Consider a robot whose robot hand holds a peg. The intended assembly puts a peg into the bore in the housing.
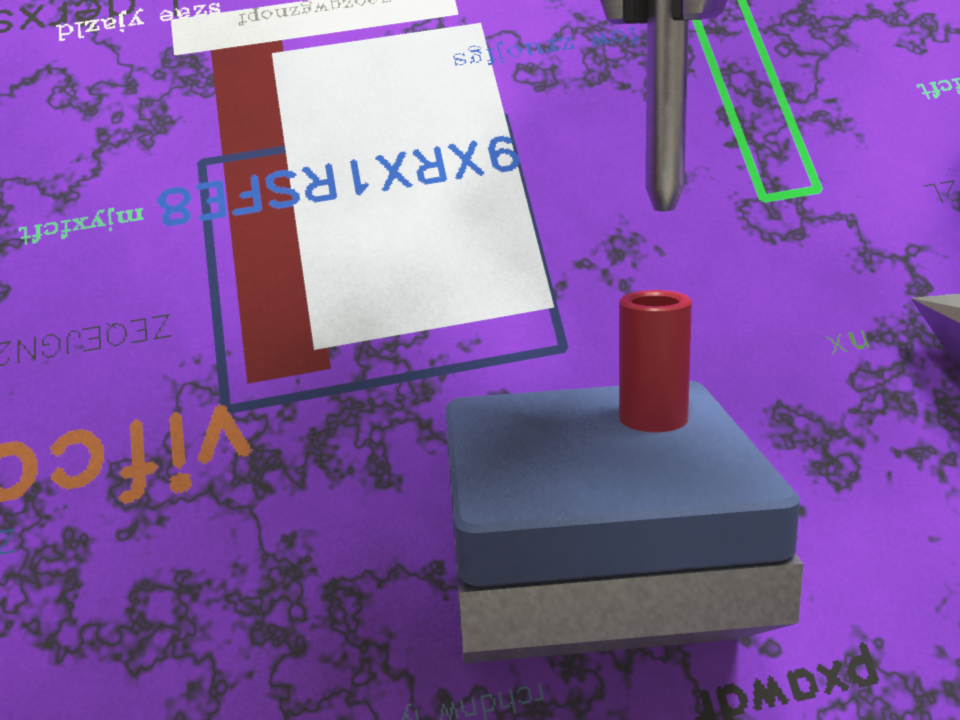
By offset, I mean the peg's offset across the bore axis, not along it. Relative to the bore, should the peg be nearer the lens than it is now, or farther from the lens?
Nearer

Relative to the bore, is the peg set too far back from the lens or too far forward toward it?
Too far back from the lens, 3.0 mm.

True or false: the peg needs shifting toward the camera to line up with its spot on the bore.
True

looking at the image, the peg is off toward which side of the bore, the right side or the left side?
the right side

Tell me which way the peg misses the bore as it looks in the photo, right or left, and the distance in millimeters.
Right, 1.3 millimeters

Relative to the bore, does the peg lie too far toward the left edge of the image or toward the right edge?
It lies too far toward the right edge.
